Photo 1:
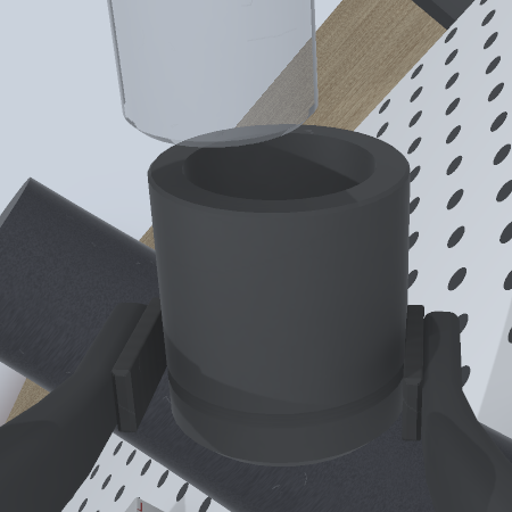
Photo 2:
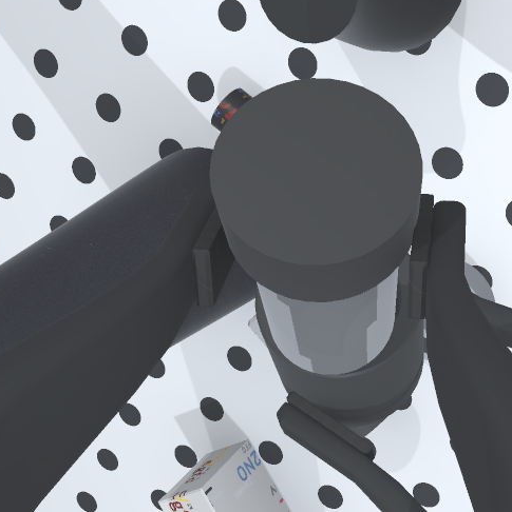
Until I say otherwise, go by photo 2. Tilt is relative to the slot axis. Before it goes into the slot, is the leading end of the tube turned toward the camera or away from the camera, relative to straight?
away
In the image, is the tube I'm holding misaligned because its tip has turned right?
No
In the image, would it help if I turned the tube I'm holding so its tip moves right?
Yes
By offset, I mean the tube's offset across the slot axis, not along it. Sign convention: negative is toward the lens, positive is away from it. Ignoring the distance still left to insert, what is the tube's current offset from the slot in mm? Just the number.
-6.0
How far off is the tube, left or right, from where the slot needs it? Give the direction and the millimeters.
1.8 mm left
